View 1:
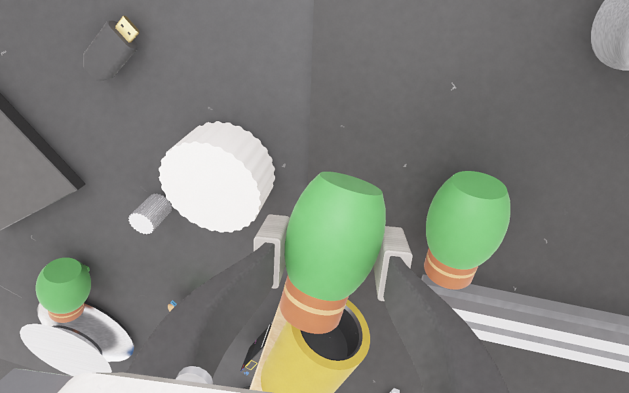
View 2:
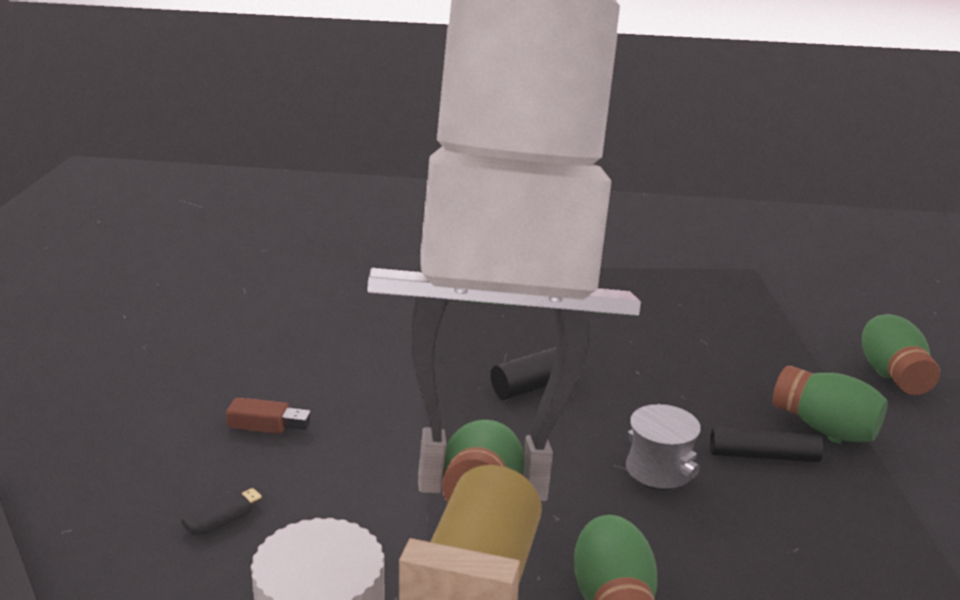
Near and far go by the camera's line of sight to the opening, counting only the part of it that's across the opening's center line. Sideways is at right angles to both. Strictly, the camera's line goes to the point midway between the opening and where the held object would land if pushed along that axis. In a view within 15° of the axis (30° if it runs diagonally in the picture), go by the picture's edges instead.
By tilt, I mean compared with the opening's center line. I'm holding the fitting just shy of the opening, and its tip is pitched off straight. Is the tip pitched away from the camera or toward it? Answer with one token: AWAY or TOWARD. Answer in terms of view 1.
TOWARD
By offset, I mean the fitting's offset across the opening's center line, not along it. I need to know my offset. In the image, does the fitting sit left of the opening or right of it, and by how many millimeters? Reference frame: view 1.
Left of it, 9.5 mm
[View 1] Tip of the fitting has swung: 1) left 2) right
2
